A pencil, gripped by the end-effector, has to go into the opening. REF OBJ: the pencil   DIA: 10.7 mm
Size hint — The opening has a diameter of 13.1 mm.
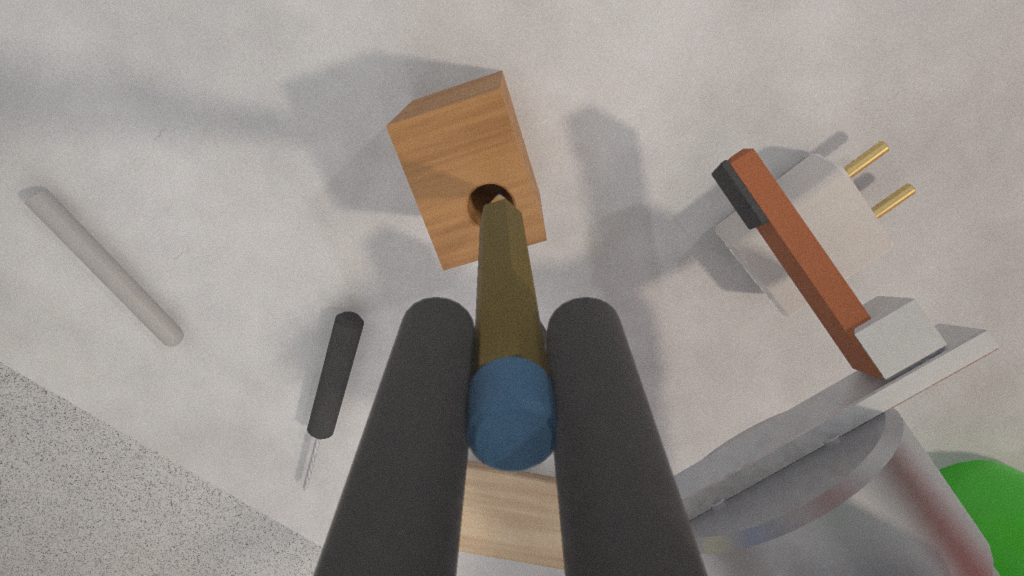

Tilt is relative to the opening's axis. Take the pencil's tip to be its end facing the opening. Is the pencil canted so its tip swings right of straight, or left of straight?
Left

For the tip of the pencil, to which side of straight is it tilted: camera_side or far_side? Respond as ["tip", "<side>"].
["tip", "far_side"]

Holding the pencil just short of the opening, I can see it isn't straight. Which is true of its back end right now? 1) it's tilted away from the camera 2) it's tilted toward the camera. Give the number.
2

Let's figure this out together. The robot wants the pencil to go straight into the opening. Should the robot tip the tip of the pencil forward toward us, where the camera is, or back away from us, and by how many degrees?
Forward toward us, 2 degrees.

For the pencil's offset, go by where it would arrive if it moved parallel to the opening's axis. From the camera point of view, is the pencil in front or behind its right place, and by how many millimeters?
In front, 4.0 mm

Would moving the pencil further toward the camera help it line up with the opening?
No

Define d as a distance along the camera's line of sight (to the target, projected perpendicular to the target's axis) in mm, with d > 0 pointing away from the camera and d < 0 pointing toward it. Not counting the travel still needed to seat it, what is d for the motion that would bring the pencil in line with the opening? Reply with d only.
4.0

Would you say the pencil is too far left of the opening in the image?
No
